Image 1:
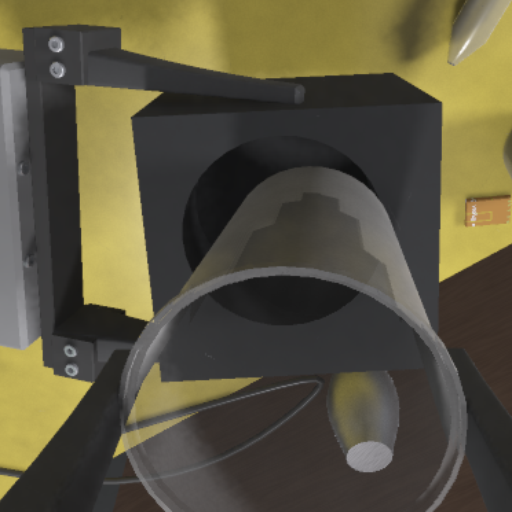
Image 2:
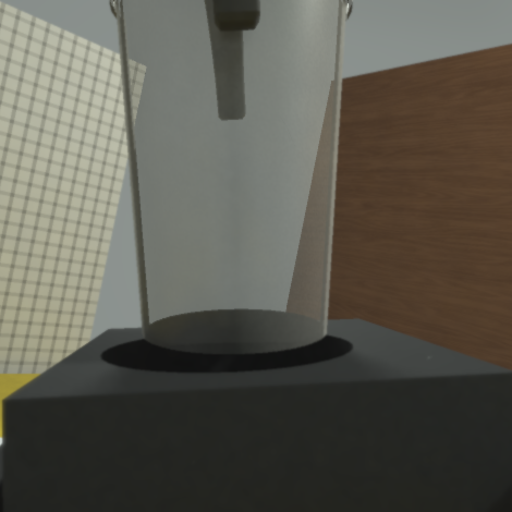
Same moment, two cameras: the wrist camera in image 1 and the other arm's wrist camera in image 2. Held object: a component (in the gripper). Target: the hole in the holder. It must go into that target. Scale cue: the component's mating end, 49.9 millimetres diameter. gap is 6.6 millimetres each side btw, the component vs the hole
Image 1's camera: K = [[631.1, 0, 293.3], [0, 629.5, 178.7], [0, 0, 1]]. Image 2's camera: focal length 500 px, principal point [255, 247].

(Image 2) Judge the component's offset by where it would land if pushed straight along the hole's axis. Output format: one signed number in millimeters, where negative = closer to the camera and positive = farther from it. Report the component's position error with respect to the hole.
8.6
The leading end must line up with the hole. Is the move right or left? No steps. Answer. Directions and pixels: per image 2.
Left
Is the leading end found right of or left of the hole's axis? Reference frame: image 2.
Right
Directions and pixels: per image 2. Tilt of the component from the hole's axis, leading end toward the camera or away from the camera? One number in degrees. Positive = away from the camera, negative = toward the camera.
6
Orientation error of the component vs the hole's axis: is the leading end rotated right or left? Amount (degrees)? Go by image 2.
1 degree left
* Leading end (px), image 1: [312, 244]
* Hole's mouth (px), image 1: [283, 234]
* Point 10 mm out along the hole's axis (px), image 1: [284, 246]
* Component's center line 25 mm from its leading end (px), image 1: [307, 279]
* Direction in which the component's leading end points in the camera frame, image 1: [0.07, -0.28, 0.96]
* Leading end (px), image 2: [235, 328]
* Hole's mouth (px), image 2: [228, 346]
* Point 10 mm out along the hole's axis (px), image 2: [227, 307]
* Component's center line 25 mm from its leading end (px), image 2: [234, 238]
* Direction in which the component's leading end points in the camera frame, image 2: [0.01, 1.00, 0.07]
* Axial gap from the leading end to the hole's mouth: 3.3 mm
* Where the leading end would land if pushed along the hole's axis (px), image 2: [235, 340]
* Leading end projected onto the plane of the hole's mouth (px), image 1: [311, 240]
